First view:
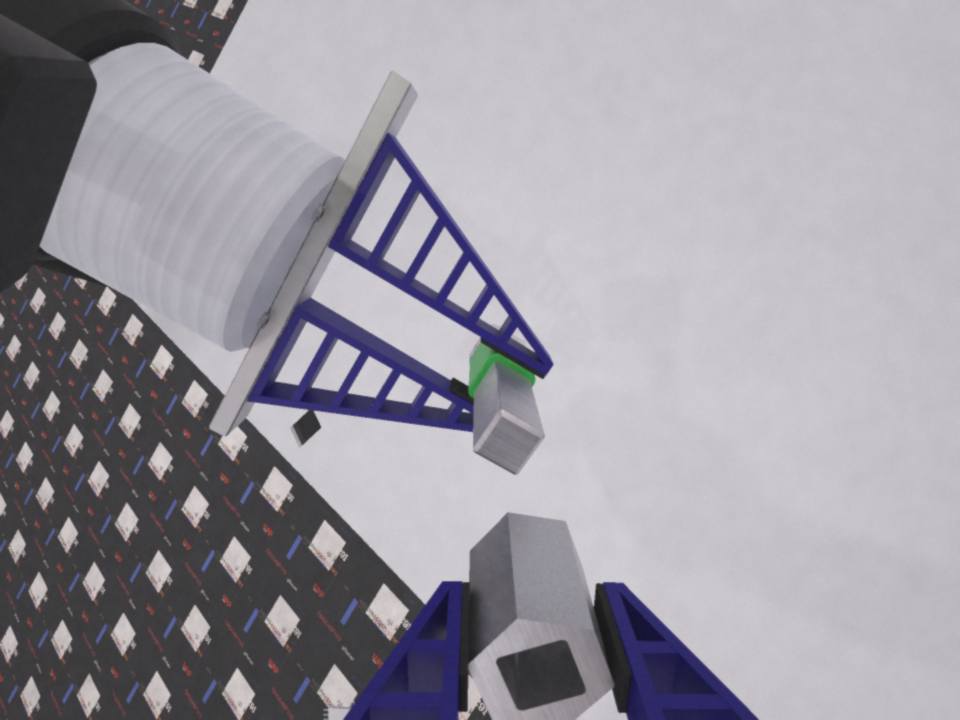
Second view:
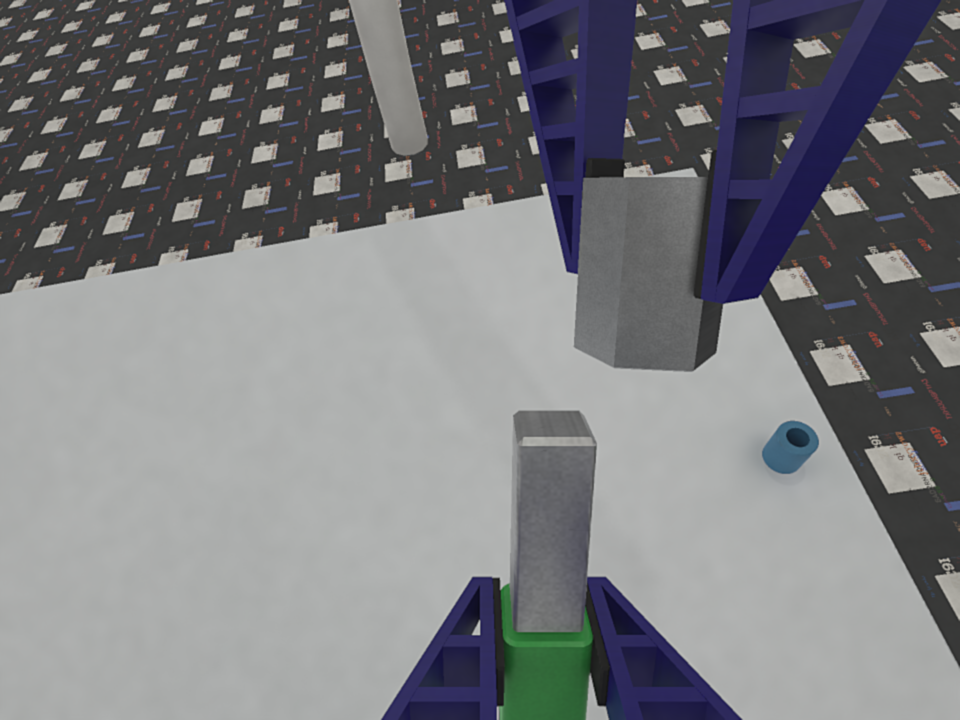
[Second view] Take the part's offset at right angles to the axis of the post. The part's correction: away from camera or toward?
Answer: Toward the camera.
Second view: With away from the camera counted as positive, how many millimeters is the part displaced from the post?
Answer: 20.8 mm
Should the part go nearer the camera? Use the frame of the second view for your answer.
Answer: Yes
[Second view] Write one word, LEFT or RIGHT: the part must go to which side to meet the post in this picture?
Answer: LEFT
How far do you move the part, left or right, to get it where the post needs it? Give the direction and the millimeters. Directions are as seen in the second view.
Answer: 14.9 mm left
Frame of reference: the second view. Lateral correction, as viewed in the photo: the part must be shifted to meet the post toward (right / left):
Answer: Left
